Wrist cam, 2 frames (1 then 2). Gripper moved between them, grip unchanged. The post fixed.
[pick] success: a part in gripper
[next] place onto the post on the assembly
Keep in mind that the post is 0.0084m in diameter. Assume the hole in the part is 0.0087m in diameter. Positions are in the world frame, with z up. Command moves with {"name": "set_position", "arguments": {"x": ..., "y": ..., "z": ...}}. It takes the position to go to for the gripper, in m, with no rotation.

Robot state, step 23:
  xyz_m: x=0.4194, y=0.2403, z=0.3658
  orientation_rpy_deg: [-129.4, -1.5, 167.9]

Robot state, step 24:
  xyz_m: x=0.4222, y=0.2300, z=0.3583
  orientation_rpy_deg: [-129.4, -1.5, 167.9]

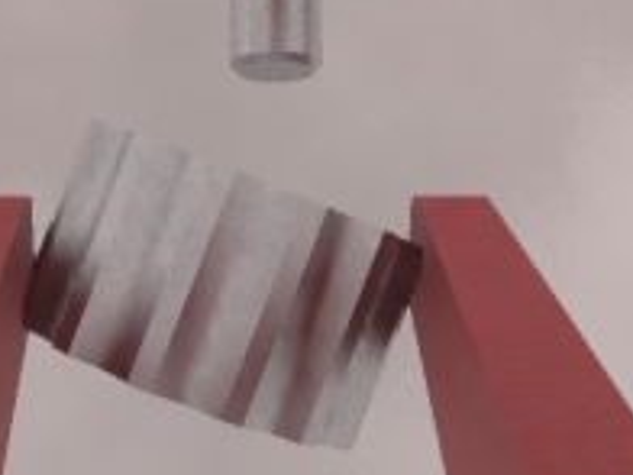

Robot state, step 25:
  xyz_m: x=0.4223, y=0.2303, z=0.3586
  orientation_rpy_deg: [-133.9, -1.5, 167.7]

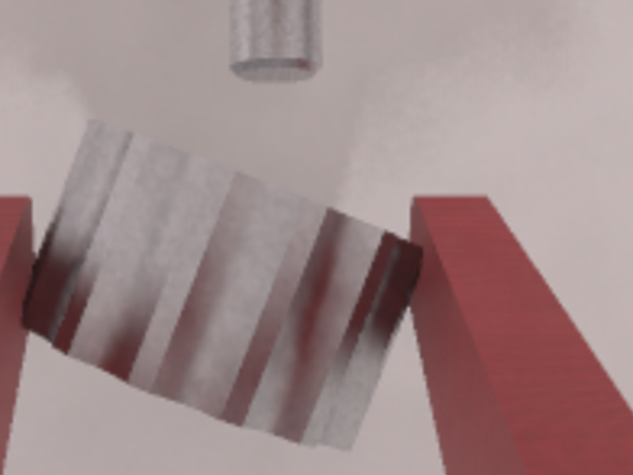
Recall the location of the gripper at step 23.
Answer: x=0.4194, y=0.2403, z=0.3658
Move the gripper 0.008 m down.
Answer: {"name": "set_position", "arguments": {"x": 0.4223, "y": 0.2303, "z": 0.3506}}
